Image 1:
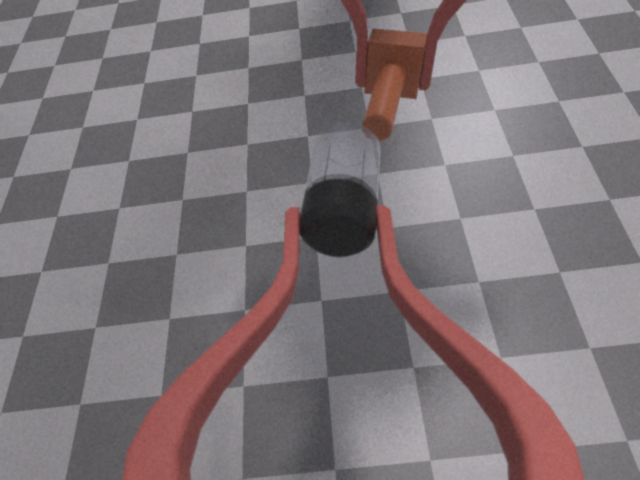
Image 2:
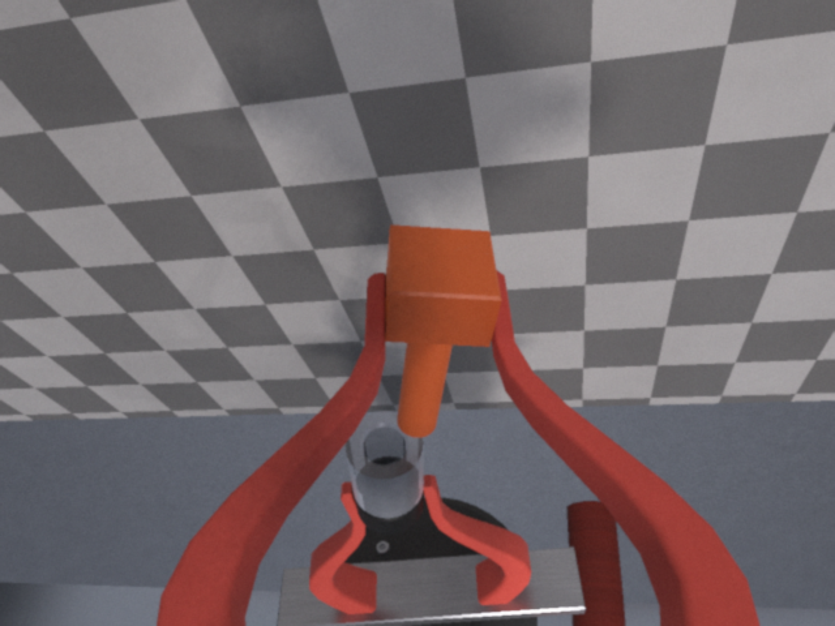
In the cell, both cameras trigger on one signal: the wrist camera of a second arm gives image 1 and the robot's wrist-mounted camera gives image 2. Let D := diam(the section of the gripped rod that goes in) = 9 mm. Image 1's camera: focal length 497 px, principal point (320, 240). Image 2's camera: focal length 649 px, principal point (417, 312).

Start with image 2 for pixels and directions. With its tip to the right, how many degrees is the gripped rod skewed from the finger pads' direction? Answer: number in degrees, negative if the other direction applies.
-6
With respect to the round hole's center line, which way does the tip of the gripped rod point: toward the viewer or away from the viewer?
Toward
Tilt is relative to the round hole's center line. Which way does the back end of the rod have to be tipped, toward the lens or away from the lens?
Toward the lens
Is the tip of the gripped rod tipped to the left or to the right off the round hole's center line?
Left
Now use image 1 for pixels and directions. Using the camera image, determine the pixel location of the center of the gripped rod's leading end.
(376, 129)
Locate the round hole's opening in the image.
(347, 150)
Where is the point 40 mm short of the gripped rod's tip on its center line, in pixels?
(393, 67)
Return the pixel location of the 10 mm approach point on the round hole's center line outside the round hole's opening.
(349, 128)
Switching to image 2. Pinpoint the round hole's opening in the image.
(384, 443)
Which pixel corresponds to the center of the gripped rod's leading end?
(416, 422)
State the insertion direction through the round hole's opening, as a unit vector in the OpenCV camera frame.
[0.01, 0.66, 0.75]
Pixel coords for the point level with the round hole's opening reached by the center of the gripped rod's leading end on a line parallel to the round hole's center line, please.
(417, 444)
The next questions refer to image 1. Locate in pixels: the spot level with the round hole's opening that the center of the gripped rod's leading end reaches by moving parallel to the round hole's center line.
(375, 150)
